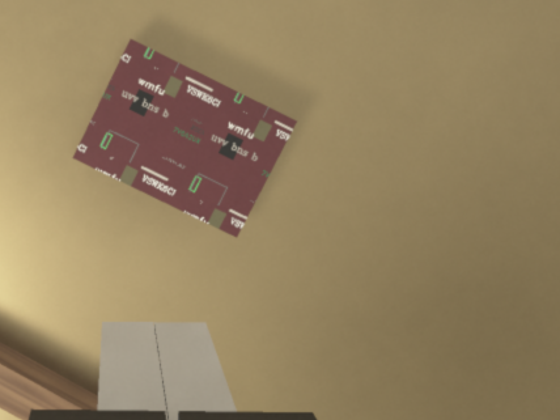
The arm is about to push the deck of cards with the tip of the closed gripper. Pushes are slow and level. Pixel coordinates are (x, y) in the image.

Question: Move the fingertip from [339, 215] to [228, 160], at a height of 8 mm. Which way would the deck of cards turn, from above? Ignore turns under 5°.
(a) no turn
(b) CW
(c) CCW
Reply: a

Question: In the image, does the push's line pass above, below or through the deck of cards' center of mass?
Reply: Through it

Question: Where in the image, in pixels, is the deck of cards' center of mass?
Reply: [182, 138]
